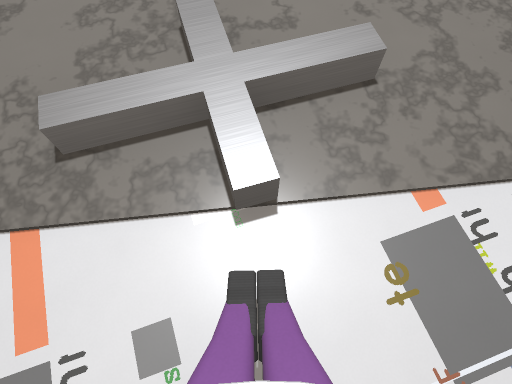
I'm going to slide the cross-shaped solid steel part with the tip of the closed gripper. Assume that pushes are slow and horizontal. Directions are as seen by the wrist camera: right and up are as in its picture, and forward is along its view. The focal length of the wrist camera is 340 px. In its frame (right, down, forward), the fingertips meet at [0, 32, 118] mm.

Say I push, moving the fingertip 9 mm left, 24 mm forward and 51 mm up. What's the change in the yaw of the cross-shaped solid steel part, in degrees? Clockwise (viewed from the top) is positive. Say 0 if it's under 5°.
0
